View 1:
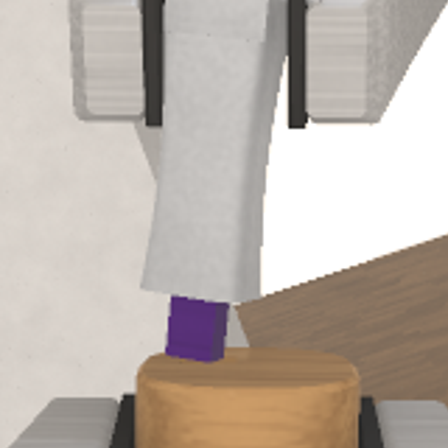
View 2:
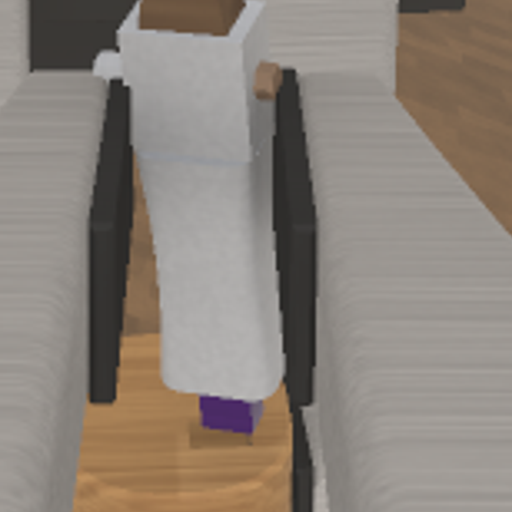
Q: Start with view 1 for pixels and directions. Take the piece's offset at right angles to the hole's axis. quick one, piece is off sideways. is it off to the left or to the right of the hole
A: to the left
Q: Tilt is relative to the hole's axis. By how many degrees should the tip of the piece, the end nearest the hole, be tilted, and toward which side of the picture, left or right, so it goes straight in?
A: 5° to the right
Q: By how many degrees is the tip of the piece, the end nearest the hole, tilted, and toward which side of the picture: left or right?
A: 5° to the left
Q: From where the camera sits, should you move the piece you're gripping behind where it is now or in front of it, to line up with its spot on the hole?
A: Behind
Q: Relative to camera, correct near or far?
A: Far
